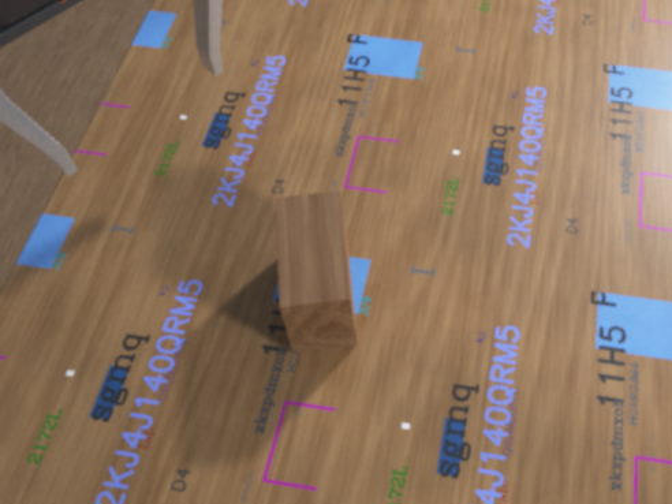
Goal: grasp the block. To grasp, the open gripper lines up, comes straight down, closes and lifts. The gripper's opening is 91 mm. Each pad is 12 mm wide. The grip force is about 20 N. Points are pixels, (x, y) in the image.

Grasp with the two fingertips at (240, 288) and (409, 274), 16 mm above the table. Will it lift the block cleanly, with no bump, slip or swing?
Yes
